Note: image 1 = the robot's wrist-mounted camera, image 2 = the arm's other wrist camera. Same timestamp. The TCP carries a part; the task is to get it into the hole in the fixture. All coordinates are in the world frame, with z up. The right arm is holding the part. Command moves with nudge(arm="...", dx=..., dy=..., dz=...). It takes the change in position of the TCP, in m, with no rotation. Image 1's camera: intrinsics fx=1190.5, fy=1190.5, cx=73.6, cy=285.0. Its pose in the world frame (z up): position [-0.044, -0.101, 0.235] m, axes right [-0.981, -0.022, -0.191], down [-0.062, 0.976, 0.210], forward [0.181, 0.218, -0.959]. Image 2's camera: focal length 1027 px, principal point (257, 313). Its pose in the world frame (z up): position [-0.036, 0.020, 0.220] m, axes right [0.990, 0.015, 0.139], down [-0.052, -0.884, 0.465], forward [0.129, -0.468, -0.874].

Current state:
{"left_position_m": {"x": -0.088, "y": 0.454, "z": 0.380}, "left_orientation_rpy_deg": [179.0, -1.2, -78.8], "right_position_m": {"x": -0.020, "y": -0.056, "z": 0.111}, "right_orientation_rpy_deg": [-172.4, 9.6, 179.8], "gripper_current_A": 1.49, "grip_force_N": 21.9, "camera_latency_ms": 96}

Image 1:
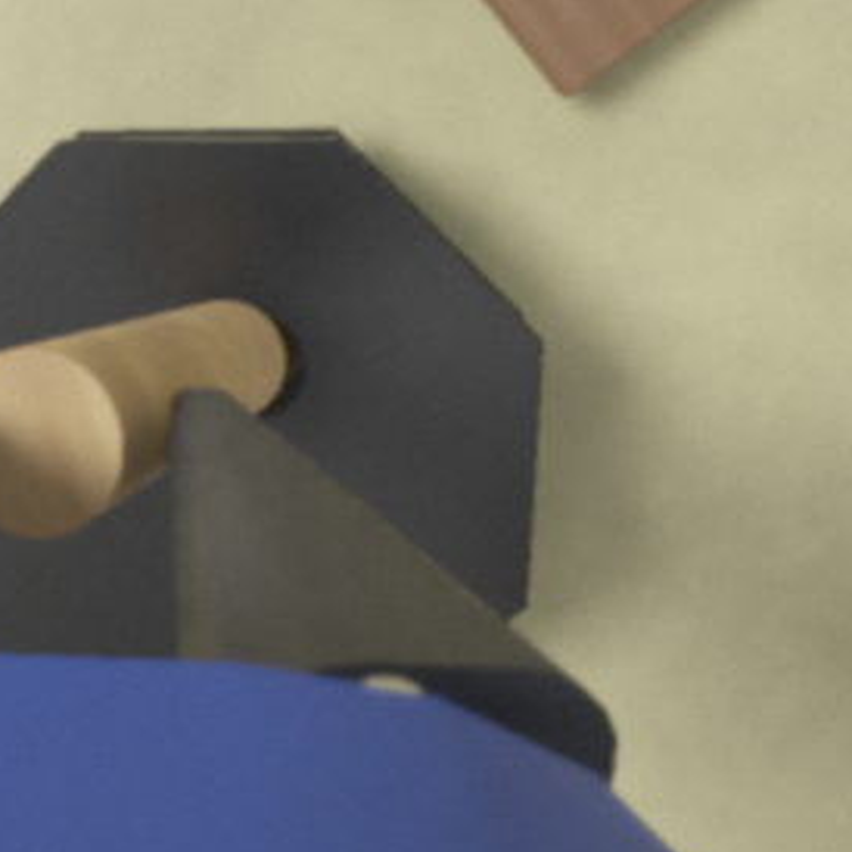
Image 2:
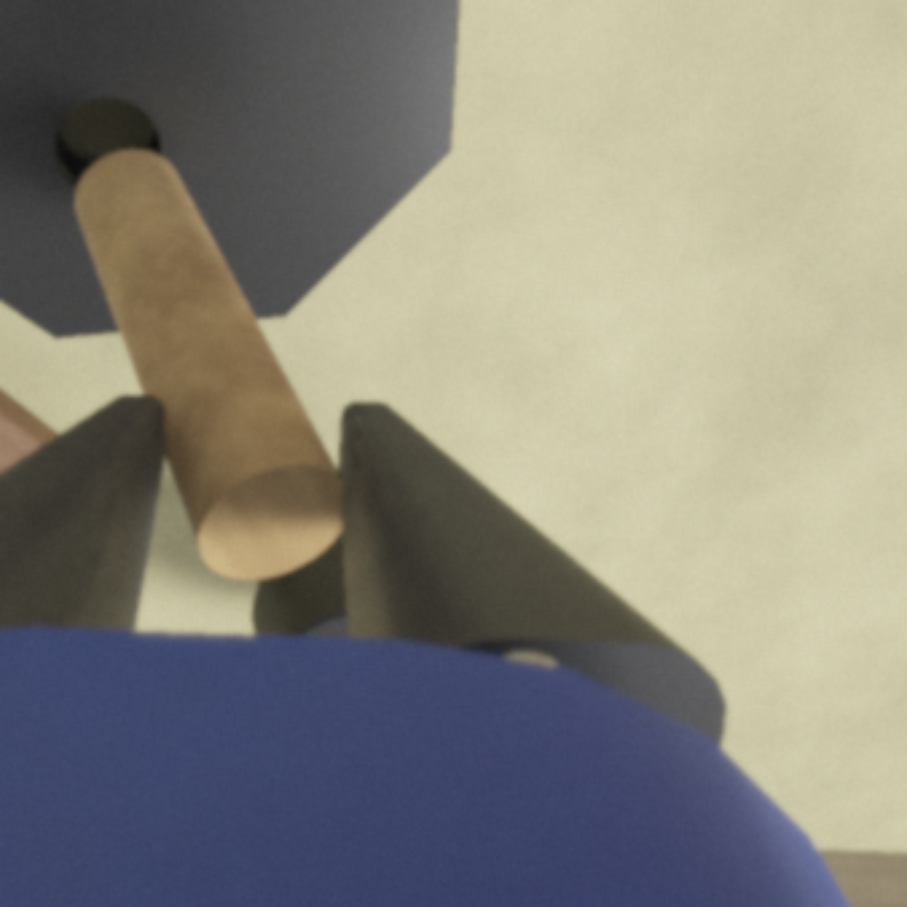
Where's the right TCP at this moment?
{"x": -0.020, "y": -0.056, "z": 0.111}
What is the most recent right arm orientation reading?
[-172.4, 9.6, 179.8]
